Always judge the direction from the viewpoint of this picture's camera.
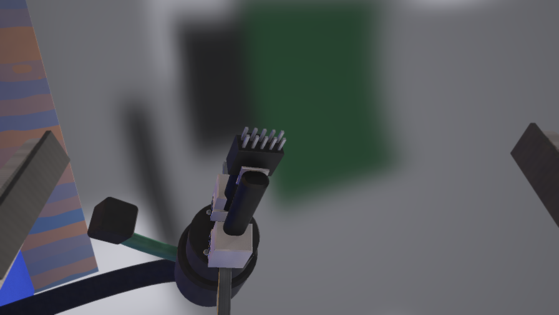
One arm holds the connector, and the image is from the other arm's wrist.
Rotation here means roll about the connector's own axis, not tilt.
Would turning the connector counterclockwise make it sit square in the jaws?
no
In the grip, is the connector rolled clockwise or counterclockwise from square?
counterclockwise
